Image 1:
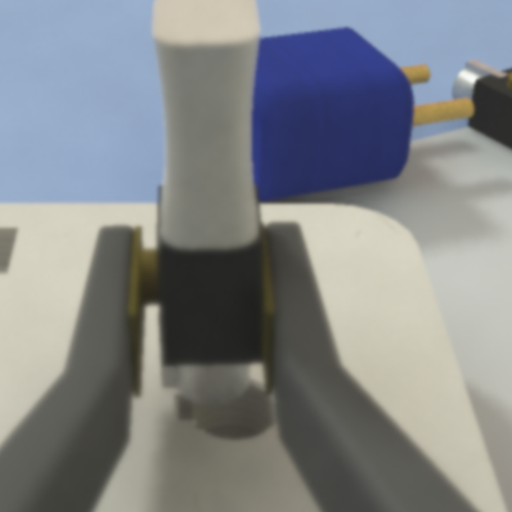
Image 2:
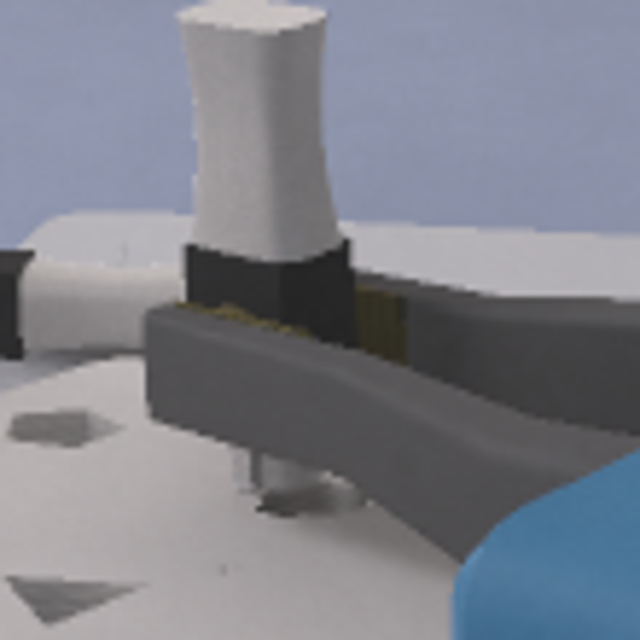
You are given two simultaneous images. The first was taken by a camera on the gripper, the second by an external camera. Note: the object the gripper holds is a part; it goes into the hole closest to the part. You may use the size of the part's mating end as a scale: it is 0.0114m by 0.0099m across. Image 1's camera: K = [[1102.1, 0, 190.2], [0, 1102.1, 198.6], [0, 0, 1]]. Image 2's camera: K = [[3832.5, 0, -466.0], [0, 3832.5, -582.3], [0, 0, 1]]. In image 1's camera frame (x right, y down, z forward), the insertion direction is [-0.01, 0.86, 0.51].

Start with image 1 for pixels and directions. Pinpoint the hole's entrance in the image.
[233, 406]

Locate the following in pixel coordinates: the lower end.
[211, 381]

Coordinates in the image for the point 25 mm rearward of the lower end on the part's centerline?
[208, 218]

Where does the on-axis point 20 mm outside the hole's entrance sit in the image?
[238, 279]

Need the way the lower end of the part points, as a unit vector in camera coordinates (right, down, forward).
[0.02, 0.86, 0.52]

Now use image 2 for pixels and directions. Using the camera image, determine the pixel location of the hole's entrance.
[315, 495]

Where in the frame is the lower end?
[281, 475]

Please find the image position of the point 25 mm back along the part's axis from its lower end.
[266, 248]

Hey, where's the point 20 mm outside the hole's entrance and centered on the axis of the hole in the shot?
[306, 312]

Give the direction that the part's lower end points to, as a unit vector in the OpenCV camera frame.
[0.08, 0.99, 0.07]

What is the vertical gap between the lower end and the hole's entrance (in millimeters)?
2

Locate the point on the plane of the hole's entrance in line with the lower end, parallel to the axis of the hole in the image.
[283, 498]

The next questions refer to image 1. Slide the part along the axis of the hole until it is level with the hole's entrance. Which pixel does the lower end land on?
[211, 395]

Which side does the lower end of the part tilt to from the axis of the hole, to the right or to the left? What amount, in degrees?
2° right

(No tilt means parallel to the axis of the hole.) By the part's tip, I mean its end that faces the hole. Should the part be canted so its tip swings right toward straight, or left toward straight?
Left

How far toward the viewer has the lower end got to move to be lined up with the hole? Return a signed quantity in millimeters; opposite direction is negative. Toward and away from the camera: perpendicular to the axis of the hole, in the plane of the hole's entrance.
2

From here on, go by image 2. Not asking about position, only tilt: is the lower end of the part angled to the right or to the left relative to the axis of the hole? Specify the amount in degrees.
1° right

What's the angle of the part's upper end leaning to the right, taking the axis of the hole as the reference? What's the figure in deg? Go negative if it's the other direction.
-1
